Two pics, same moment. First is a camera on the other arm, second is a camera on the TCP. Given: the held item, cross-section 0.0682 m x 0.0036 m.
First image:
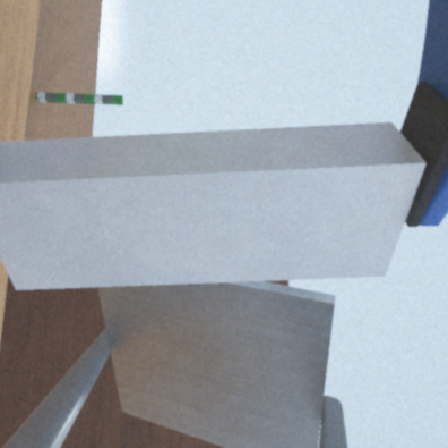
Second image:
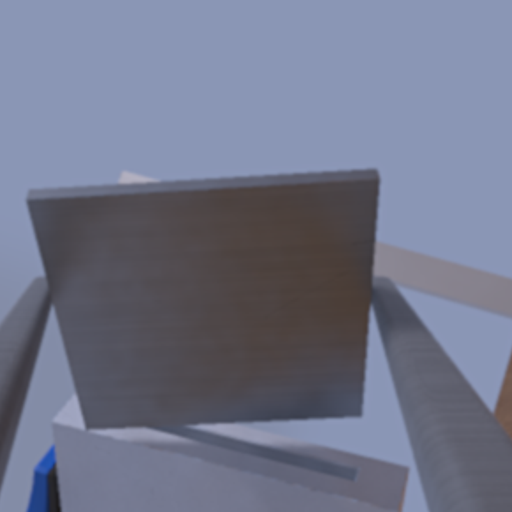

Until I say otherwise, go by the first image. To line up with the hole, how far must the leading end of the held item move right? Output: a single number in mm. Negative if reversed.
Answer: 0.4
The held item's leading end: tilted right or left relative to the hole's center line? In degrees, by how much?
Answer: 0°
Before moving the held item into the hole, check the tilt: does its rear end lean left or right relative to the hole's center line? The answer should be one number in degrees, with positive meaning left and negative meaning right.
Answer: 0
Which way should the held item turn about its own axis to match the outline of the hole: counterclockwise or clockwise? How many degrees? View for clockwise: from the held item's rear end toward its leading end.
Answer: 20° clockwise
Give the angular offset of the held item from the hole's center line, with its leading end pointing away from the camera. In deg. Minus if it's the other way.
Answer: 12
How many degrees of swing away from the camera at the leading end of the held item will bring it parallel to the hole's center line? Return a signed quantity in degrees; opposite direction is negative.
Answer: -12
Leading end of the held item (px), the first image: (201, 273)
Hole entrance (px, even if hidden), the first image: (202, 256)
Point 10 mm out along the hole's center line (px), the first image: (203, 281)
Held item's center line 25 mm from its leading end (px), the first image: (205, 341)
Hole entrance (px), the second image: (221, 439)
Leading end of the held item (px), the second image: (223, 418)
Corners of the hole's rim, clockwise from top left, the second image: (102, 404), (358, 468), (354, 479), (94, 413)
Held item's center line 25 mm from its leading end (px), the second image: (216, 348)
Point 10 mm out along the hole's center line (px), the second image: (221, 408)
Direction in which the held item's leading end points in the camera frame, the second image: [0.07, 0.75, 0.66]
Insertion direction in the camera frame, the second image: [-0.01, 0.86, 0.50]
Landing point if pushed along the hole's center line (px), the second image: (222, 439)
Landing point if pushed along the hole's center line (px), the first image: (200, 256)
